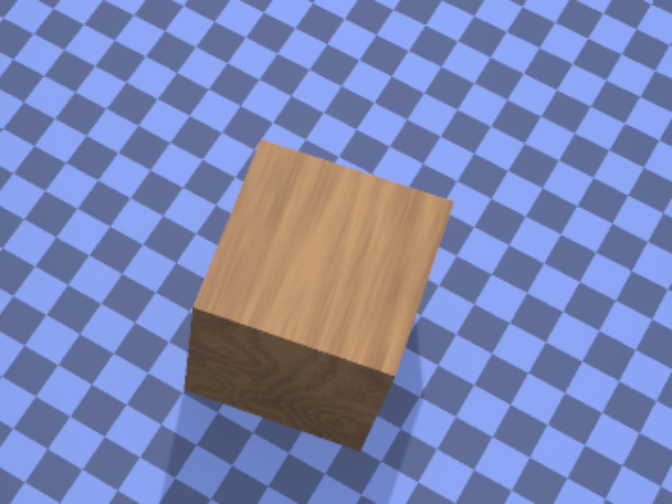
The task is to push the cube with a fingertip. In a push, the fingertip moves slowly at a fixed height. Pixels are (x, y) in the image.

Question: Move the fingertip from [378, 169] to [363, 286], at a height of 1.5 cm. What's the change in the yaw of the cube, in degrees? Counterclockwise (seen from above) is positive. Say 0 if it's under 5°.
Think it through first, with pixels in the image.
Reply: In the image, it goes mostly down.
The center of mass is at [312, 300]. Projected to the push's height, it's at [306, 321].
The push's line passes right of the center of mass.
Pushing down, right of the center of mass, turns it clockwise.
Answer: -32
